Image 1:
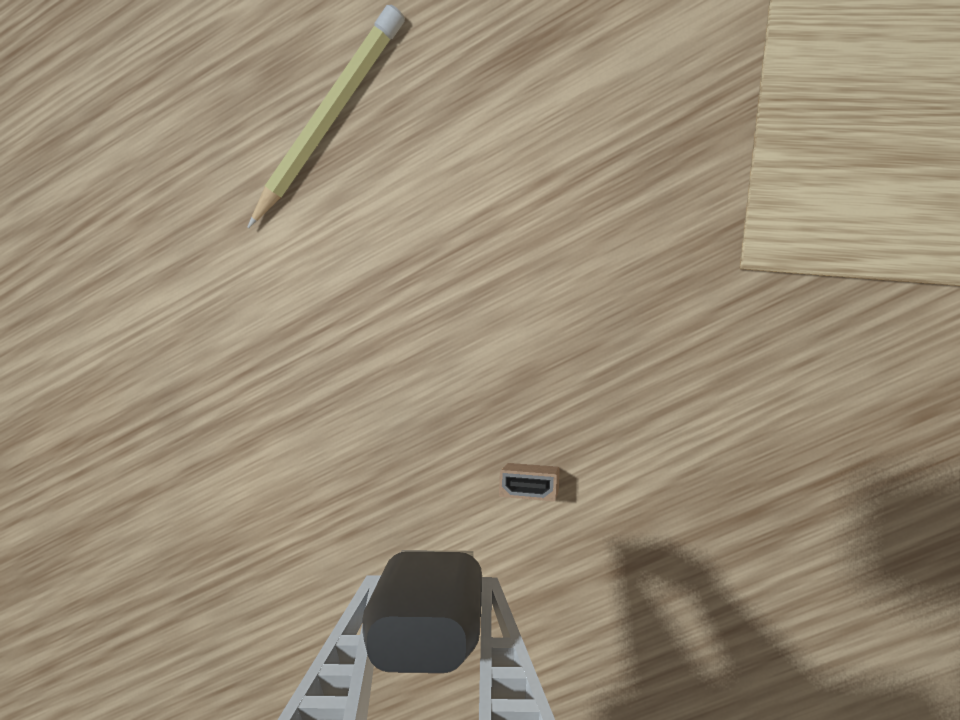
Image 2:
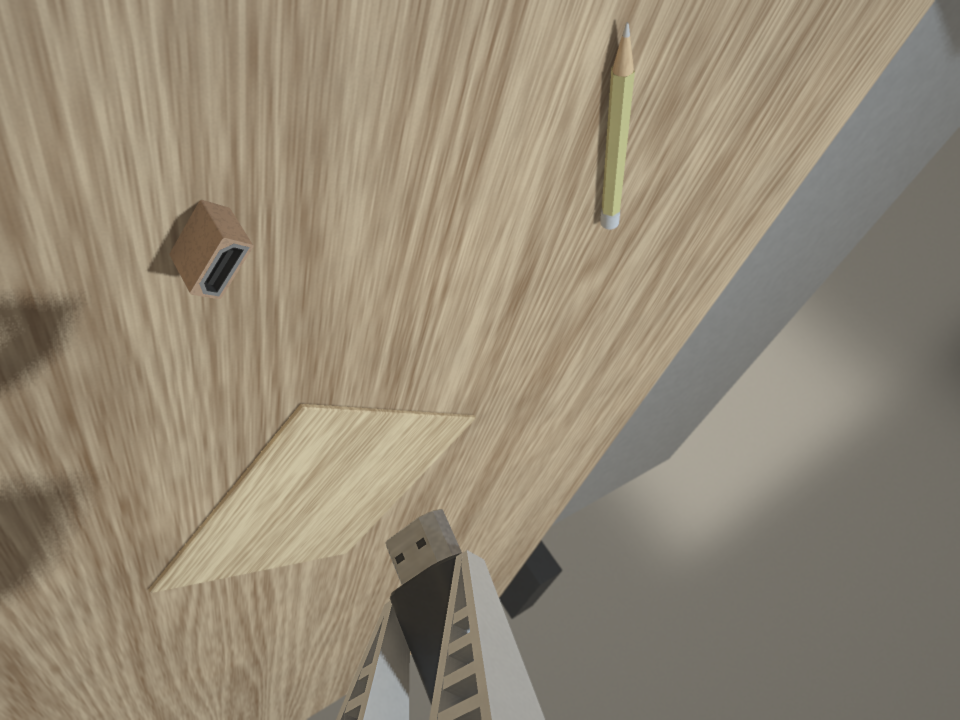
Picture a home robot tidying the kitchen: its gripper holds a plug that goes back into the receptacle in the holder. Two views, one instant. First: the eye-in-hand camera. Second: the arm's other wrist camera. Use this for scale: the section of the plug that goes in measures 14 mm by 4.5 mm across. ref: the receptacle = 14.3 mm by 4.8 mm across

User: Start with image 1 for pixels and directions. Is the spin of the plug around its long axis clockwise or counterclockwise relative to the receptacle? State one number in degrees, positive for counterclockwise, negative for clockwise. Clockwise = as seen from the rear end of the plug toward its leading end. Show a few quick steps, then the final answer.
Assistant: Across its leading end, its midline runs from (401, 560) to (473, 561)
Matched to the receptacle, that would run from (401, 559) to (473, 563)
So it's rolled about 2° counterclockwise
Answer: +2
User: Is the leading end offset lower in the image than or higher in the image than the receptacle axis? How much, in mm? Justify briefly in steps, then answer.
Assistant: Leading end at (437, 561), receptacle at (527, 485)
Gap along the axis ≈ 82.7 mm
Pushed straight in, it lands at (502, 482)
Its miss has a component of 1.9 px up in the image
Scale that way ≈ 3.14 px/mm
Offset = 1.9 / 3.14 = 0.6 mm
Answer: Higher, 0.6 mm
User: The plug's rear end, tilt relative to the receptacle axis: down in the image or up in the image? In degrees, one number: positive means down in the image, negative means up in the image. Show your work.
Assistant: Leading end at (437, 561)
30 mm back along its center line: (420, 629)
If it were straight, that would be at (387, 622)
The difference has a component of 5.7 px down in the image
At about 6.75 px/mm, that's 5.7 / 6.75 = 0.8 mm
Its rear end leans asin(0.8 / 30) = 2° that way, so its leading end points up in the image
Answer: +2
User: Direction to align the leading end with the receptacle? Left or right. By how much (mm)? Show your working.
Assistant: Leading end at (437, 561), receptacle at (527, 485)
Gap along the axis ≈ 82.7 mm
Pushed straight in, it lands at (502, 482)
Its miss has a component of 25.0 px left
Scale that way ≈ 3.11 px/mm
Offset = 25.0 / 3.11 = 8.0 mm
Answer: Right, 8.0 mm
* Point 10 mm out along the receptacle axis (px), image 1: (523, 491)
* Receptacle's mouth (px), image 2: (221, 269)
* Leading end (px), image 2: (409, 527)
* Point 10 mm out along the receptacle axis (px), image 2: (237, 296)
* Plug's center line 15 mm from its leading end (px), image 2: (442, 605)
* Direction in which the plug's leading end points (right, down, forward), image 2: [-0.43, -0.81, 0.39]
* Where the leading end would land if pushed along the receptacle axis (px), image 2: (238, 244)
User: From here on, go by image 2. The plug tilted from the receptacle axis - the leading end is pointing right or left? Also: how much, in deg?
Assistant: Right, 8°
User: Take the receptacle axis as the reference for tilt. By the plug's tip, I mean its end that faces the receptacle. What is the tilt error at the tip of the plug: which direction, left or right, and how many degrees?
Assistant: Right, 8°
